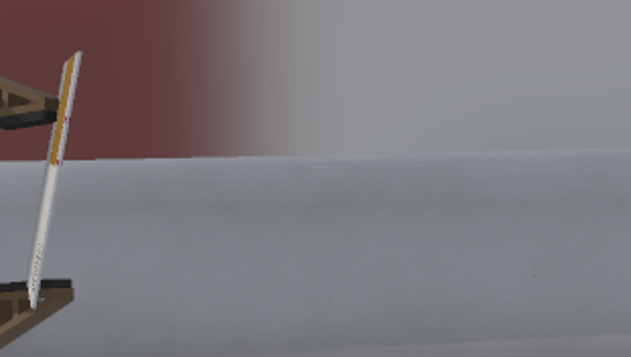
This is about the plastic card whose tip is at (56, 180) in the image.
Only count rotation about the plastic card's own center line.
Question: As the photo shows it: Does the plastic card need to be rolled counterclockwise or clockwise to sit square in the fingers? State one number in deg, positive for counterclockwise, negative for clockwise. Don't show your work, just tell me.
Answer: 13
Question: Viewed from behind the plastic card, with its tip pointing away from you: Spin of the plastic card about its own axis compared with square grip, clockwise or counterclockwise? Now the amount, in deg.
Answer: 13 degrees counterclockwise
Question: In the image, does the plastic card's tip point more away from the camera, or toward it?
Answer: Toward
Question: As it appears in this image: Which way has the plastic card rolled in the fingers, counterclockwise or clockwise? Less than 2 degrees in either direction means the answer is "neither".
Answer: Clockwise
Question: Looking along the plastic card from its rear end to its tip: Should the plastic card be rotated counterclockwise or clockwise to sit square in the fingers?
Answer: Clockwise
